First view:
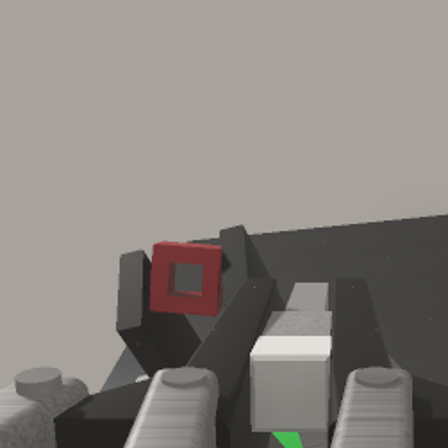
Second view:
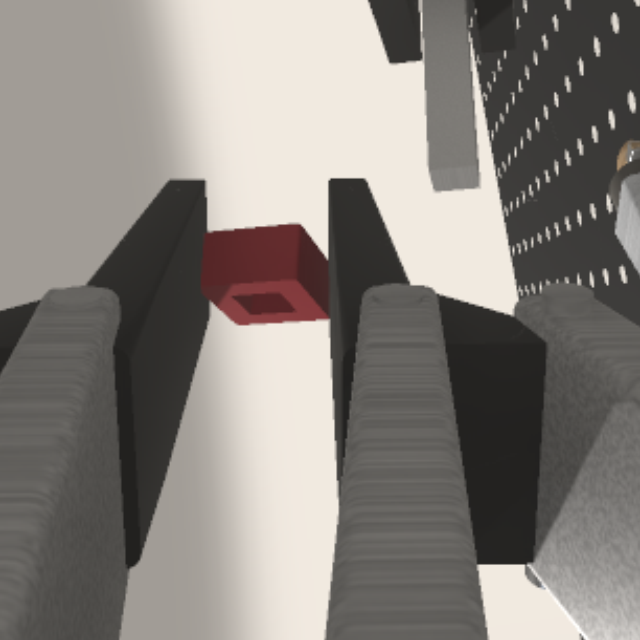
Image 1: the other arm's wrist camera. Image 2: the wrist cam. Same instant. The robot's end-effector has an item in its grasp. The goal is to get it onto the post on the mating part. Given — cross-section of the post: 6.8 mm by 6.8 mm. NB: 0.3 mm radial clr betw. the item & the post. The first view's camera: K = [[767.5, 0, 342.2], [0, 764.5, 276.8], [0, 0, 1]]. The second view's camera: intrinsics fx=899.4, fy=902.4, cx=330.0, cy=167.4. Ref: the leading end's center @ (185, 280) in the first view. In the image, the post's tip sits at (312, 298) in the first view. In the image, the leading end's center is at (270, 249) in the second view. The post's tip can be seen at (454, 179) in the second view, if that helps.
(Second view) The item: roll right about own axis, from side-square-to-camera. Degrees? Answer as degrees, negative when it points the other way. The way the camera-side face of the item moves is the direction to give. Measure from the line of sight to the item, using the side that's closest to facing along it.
-24

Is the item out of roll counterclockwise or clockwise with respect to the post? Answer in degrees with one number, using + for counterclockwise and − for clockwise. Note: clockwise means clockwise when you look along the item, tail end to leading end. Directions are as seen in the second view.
5

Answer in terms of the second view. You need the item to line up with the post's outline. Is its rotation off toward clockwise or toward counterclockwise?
It's off toward counterclockwise.

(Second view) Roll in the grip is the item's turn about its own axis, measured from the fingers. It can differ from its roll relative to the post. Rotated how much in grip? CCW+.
+19°

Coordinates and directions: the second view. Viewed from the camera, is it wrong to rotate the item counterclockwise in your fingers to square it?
Yes

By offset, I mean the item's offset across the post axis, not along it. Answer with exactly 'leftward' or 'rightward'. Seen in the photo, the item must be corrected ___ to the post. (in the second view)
rightward

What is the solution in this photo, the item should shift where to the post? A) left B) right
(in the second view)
B

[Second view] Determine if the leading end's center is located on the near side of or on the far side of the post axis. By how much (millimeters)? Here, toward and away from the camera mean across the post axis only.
Far side, 8.2 mm

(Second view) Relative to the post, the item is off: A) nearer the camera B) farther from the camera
B

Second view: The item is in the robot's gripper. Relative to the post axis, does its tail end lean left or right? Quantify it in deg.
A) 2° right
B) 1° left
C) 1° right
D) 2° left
D

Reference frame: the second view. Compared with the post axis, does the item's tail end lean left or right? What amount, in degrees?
Left, 2°

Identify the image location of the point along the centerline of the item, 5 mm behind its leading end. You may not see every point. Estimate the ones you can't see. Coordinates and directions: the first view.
(188, 277)

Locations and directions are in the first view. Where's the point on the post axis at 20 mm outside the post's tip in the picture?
(315, 283)

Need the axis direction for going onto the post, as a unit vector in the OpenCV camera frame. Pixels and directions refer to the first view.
[0.00, 0.15, -0.99]

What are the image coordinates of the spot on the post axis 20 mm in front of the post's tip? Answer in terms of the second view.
(462, 311)

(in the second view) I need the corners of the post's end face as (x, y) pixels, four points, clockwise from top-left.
(428, 170), (476, 165), (480, 187), (434, 192)

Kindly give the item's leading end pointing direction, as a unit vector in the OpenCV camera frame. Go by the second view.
[0.06, -0.86, 0.50]

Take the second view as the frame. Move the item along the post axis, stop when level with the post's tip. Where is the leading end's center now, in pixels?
(272, 204)

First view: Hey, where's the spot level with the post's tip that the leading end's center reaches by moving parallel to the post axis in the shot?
(178, 285)

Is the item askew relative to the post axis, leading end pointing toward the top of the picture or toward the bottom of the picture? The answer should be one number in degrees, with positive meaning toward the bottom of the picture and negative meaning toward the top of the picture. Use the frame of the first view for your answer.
-2
